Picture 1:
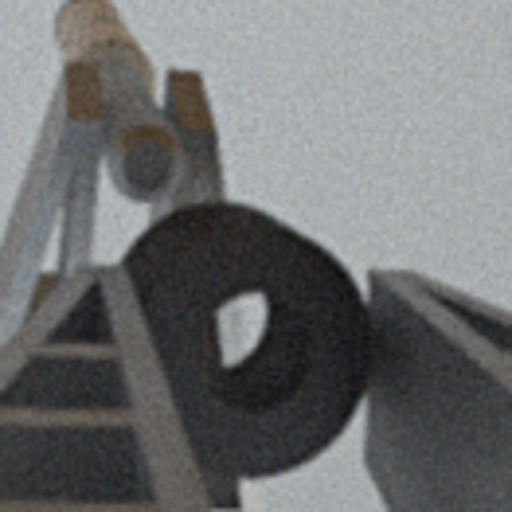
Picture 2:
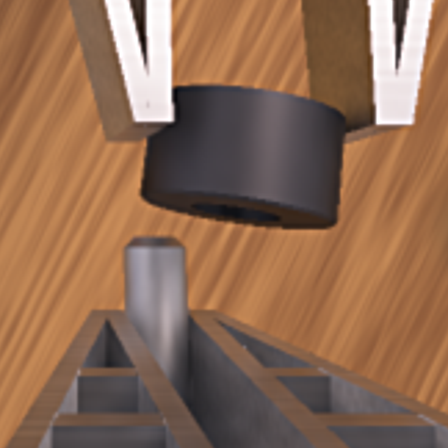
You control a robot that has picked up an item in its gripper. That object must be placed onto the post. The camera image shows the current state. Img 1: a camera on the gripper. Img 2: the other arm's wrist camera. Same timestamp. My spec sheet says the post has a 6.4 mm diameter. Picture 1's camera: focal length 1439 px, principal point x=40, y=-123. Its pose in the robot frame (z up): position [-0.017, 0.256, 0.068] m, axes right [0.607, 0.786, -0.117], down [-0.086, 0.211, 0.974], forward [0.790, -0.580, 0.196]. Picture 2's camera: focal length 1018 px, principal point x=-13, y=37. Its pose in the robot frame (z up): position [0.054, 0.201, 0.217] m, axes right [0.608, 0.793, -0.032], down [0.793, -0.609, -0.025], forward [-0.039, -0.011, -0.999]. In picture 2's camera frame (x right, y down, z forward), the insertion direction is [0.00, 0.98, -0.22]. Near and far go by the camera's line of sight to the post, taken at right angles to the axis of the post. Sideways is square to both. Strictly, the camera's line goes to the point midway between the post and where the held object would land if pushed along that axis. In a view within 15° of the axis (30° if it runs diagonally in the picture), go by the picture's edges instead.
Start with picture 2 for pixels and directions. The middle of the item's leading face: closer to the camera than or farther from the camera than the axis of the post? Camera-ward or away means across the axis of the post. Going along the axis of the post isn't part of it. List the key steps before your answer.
Picture 2: leading end at x=235, y=212, post at x=154, y=236
Picture 1: leading end at x=214, y=315, post at x=147, y=166
Let g be the gap along the axis, d the offset away from picture 2's camera, and s the offset to the right in picture 2
s ≈ 7.9 mm
In picture 2 it looks 2.1 mm out along the axis: 1.0 g - 0.03 d = 2.1
In picture 1 it looks 12.4 mm out along the axis: 0.22 g - 0.76 d + 0.62 s = 12.4
Solving: g = 1.8 mm, d = -9.3 mm
Final answer: Closer
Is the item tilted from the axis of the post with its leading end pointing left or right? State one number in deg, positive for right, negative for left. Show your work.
Leading end at x=235, y=212
10 mm back along its center line: x=247, y=107
If it were straight, that would be at x=230, y=105
The difference has a component of 17.1 px right
At about 10.83 px/mm, that's 17.1 / 10.83 = 1.6 mm
Its rear end leans asin(1.6 / 10) = 9° that way, so its leading end points left
Final answer: -9
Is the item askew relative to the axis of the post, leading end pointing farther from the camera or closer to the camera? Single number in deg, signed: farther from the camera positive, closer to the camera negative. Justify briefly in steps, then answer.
Leading end at x=235, y=212
10 mm back along its center line: x=247, y=107
If it were straight, that would be at x=230, y=105
The difference has a component of 1.2 px farther from the camera
At about 1.63 px/mm, that's 1.2 / 1.63 = 0.7 mm
Its rear end leans asin(0.7 / 10) = 4° that way, so its leading end points closer to the camera
Final answer: -4
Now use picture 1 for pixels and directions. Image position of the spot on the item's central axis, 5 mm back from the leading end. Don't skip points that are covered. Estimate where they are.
x=234, y=333
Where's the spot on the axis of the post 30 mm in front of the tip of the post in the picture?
x=193, y=272
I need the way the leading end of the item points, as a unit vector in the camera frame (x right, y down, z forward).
[-0.19, 0.02, 0.98]
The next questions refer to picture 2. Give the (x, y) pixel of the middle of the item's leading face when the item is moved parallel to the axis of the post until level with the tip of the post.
x=237, y=233
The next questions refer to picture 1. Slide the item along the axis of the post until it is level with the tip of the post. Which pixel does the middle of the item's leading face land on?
x=211, y=307
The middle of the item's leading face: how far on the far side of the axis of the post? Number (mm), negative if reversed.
12.3
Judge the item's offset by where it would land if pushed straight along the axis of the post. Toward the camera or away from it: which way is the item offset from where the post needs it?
Away
